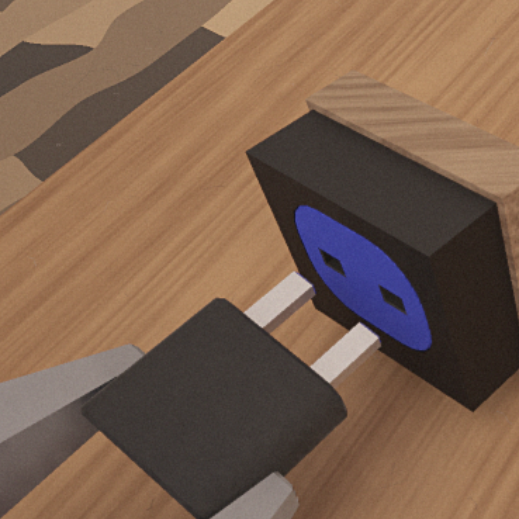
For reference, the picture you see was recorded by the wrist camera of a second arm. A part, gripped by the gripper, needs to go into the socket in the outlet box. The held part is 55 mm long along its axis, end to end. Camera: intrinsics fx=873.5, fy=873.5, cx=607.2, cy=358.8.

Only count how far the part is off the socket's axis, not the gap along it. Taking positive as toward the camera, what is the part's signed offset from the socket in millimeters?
-1 mm

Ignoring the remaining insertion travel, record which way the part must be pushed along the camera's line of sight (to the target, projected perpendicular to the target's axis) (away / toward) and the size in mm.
Toward, 1 mm

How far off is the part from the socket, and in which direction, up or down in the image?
2 mm down

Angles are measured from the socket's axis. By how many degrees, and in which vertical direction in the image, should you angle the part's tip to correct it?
3.2° down

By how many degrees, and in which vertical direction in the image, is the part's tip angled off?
3.2° up

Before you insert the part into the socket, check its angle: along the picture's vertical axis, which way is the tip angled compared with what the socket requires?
Up

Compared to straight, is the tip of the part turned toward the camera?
Yes

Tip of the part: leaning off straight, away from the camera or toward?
Toward
